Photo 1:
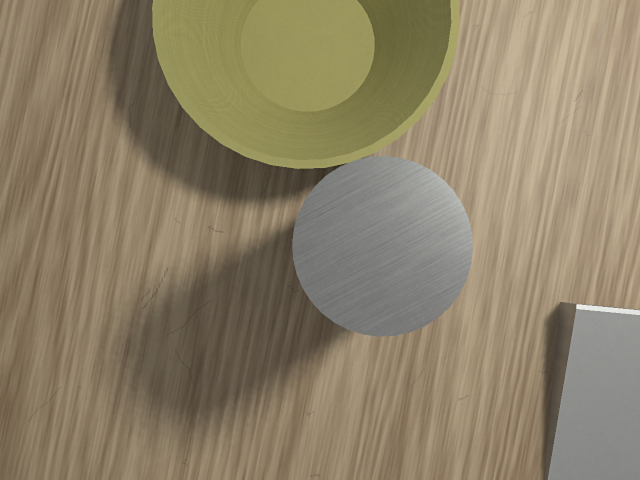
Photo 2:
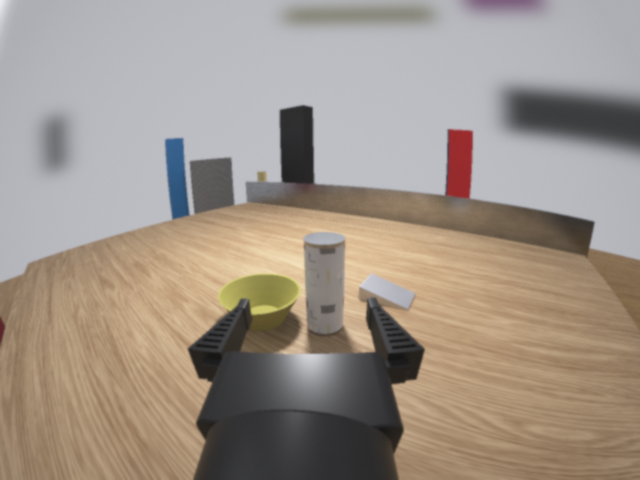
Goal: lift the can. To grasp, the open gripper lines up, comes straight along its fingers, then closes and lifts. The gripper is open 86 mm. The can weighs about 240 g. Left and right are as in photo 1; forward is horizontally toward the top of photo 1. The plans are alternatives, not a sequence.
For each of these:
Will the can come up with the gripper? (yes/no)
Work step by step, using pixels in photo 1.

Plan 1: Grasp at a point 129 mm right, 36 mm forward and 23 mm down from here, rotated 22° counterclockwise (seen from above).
Open fingertips: [234, 206] and [425, 383]
Their height above the table: 103 mm
Way in: clear.
The fingers overlap it by 5 mm from their tips.
They meet a corner or a slope.
That's too steep for friction to hold.
Answer: no

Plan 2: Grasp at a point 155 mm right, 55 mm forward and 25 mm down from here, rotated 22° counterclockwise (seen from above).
Open fingertips: [312, 150] and [502, 325]
Their height above the table: 101 mm
Way in: clear.
The fingers overlap it by 36 mm from their tips.
Width at the pads: 53 mm
Once gripped, the pads press on it head-on.
Weight: about 240 g
Center of mass: [369, 250]
The pads can hold that.
Answer: yes
